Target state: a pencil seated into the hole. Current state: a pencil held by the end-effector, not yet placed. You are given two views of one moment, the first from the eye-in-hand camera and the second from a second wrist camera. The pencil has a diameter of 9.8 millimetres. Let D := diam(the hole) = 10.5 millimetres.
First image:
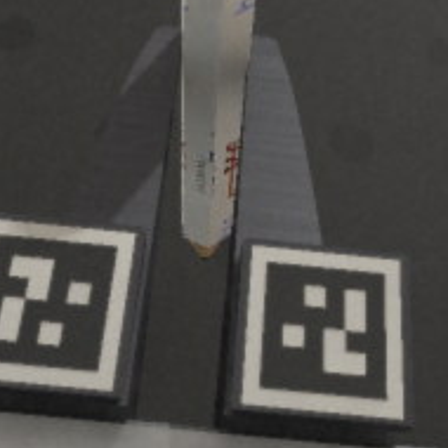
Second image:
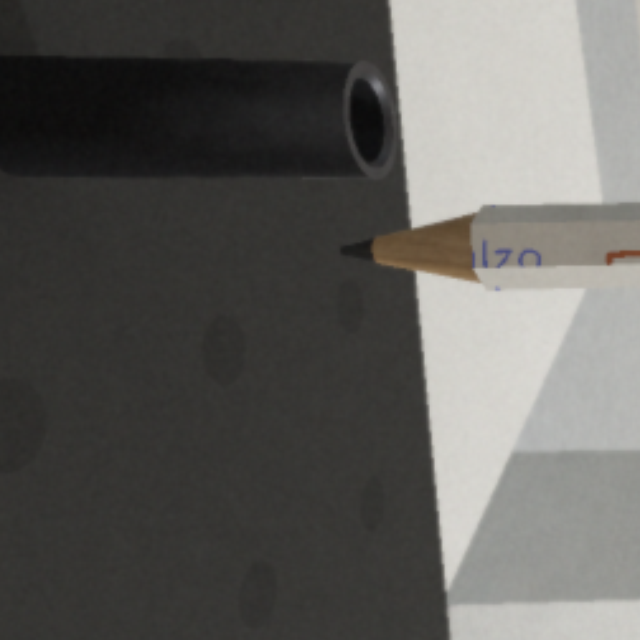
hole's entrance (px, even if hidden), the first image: (83, 250)
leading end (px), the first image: (204, 258)
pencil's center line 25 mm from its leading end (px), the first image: (207, 196)
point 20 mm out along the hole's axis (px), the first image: (78, 203)
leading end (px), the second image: (342, 251)
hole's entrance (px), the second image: (372, 120)
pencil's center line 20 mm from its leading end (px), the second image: (525, 247)
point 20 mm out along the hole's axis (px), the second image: (534, 122)
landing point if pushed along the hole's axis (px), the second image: (314, 251)
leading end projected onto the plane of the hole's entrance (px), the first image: (203, 264)
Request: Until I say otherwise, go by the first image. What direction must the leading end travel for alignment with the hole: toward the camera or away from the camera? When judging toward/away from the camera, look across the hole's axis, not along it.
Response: away
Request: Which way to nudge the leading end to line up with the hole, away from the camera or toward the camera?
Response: away
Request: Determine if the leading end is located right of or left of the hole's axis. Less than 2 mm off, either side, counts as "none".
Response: right
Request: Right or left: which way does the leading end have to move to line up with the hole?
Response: left
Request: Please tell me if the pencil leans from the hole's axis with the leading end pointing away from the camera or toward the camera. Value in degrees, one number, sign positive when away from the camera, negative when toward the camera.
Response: -1
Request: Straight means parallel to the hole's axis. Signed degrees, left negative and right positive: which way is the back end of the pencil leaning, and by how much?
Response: -2°
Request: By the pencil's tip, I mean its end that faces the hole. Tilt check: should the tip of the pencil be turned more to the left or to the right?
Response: left
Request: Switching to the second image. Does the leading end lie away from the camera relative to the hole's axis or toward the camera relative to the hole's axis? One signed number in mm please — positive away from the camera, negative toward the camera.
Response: -17
